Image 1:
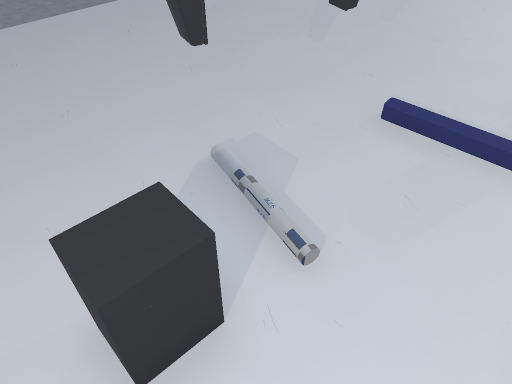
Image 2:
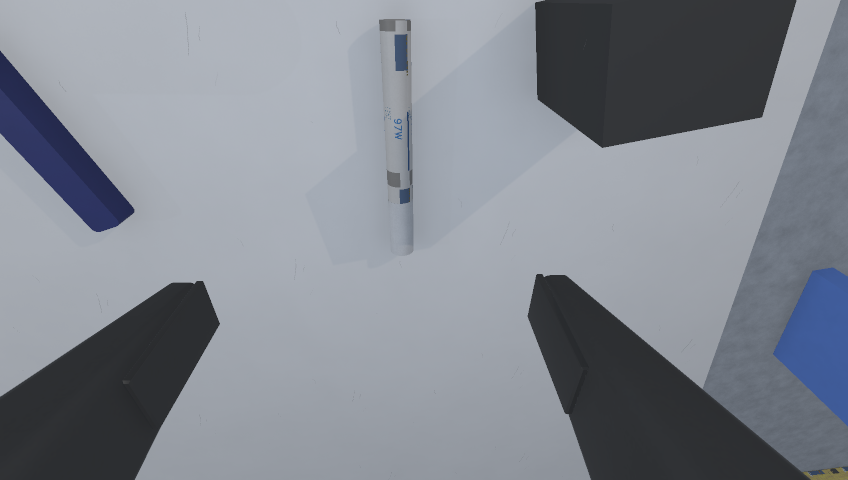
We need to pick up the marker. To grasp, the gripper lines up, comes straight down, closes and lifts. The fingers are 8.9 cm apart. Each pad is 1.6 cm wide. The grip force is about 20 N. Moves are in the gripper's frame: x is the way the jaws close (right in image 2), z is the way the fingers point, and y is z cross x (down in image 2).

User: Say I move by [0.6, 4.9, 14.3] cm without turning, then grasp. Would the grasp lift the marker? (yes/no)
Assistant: yes

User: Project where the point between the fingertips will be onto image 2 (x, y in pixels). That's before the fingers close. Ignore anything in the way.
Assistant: [402, 210]

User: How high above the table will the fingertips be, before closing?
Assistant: 0.5 cm

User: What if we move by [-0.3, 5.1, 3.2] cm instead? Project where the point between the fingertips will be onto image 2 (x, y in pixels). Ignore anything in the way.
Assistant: [379, 339]

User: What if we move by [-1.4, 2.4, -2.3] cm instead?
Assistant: [319, 429]
